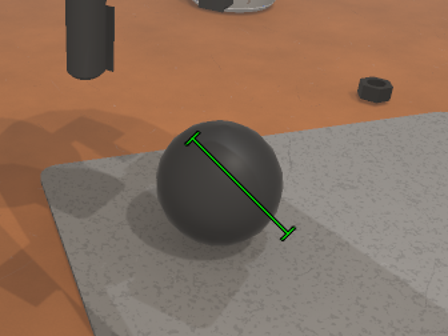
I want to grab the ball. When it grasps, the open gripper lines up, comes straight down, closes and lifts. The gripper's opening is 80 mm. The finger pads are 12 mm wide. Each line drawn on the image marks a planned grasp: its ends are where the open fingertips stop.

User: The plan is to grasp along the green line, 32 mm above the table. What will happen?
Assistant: It's held firmly, and lifts cleanly.
